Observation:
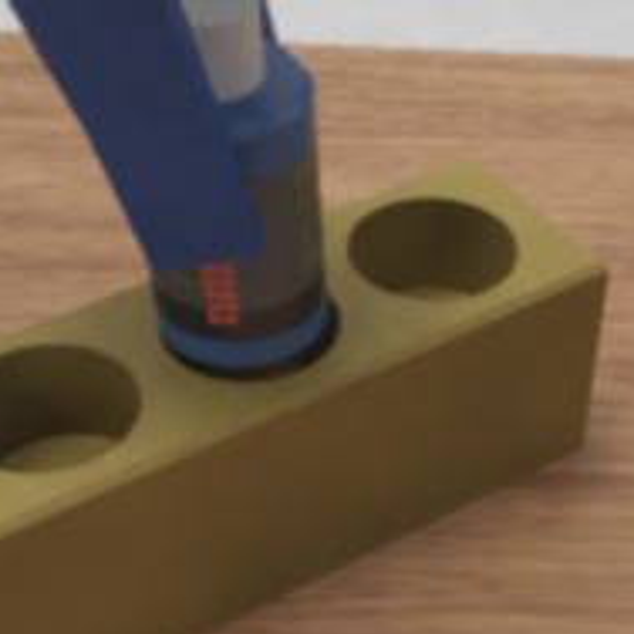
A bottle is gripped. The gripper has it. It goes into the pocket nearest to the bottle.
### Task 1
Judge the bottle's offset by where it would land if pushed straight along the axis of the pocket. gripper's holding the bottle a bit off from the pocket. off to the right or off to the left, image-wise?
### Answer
to the left
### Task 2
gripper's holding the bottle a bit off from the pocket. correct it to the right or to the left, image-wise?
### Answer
to the right
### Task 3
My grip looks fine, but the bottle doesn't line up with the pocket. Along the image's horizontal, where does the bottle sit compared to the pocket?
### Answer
To the left of it.
